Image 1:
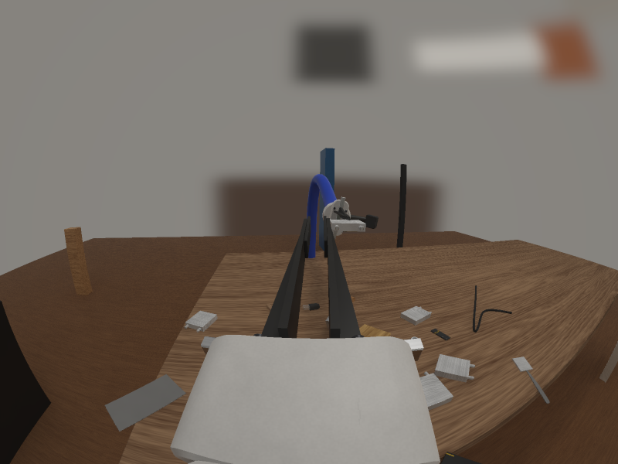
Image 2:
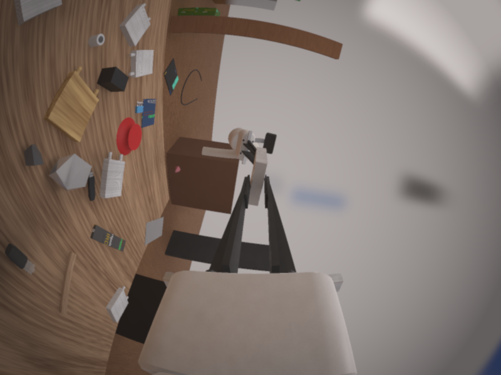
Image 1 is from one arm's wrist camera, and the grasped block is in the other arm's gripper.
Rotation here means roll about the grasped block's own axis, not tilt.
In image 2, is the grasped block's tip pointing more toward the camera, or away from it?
away

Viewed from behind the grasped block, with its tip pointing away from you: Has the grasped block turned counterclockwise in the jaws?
no
